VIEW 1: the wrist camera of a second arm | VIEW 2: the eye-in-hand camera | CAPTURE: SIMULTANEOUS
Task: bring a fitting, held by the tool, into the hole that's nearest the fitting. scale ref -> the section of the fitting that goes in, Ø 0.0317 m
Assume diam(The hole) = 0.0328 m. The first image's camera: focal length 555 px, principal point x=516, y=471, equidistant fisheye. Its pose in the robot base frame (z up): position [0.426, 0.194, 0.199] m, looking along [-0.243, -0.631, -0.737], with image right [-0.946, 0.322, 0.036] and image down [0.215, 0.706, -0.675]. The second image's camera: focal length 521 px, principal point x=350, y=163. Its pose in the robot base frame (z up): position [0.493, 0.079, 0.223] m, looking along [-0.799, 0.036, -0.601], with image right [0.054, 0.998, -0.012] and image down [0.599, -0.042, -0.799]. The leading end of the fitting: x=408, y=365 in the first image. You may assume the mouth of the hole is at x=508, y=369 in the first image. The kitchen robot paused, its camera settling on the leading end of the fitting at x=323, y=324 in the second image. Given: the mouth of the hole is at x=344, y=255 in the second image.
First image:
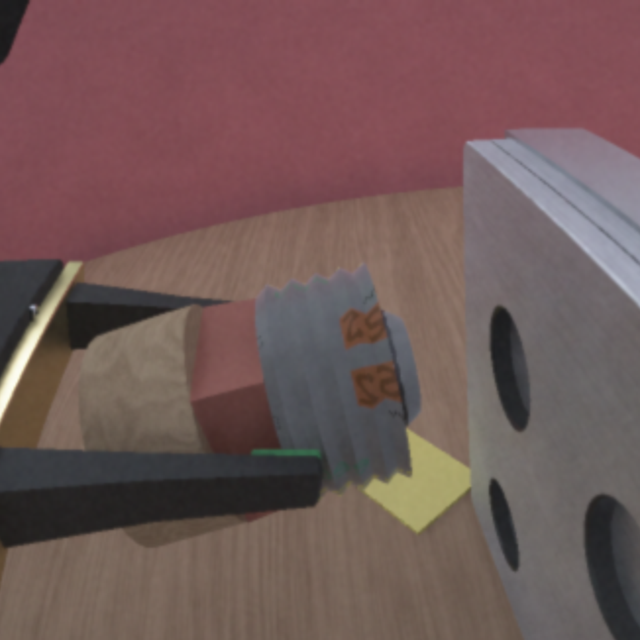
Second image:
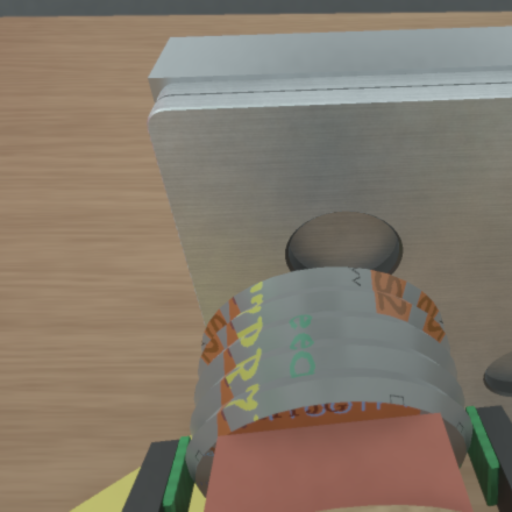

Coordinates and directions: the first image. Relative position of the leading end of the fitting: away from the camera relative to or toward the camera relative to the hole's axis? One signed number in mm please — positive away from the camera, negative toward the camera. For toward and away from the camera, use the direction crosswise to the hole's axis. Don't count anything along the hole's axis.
3.4

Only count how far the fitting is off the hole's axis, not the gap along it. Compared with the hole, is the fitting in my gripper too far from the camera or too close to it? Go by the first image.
It's too far from the camera.

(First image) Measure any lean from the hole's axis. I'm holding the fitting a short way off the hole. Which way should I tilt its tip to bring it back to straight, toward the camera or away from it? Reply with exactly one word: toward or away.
toward

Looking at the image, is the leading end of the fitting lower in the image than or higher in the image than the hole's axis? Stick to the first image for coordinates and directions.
higher

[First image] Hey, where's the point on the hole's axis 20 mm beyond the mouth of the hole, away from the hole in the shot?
x=434, y=382

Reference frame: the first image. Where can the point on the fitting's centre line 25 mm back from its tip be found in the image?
x=316, y=387

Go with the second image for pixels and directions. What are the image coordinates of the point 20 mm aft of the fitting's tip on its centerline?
x=329, y=401

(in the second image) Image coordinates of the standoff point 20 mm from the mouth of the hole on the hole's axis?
x=347, y=311

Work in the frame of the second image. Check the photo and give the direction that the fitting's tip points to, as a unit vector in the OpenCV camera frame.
[-0.10, -0.60, 0.79]

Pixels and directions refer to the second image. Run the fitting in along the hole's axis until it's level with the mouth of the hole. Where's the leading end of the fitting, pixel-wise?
x=322, y=250

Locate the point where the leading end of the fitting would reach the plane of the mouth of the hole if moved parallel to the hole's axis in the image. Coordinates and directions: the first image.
x=501, y=348

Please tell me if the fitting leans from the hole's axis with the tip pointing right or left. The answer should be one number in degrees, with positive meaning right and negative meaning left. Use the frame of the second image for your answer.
-3
